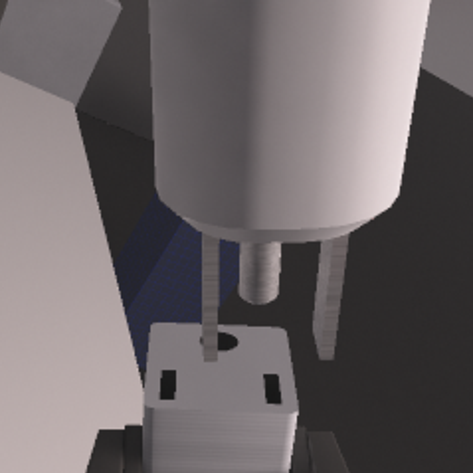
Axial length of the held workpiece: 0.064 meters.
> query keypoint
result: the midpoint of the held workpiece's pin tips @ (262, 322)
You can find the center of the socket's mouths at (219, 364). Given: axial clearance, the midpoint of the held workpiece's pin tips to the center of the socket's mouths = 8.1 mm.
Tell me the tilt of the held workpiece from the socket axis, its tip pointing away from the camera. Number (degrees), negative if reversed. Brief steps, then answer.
If it were straight, the held workpiece would be seen about 62° from end-on
It's seen about 58° from end-on
Its back end leans 62 - 58 = 4° closer to the camera, so its tip points farther from the camera
So: 4
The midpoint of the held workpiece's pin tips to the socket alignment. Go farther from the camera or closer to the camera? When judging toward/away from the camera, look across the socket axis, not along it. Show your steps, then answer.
Tip at (262, 322), socket at (219, 364)
Gap along the axis ≈ 8.1 mm
Pushed straight in, it lands at (255, 381)
Its miss has a component of 13.7 px closer to the camera
Scale that way ≈ 4.23 px/mm
Offset = 13.7 / 4.23 = 3.2 mm
So: Farther
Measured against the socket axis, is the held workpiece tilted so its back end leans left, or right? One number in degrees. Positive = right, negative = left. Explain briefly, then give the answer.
Tip at (262, 322)
30 mm back along its center line: (277, 46)
If it were straight, that would be at (292, 41)
The difference has a component of 14.9 px left
At about 10.65 px/mm, that's 14.9 / 10.65 = 1.4 mm
Its back end leans asin(1.4 / 30) = 3° that way, so its tip points right
So: -3
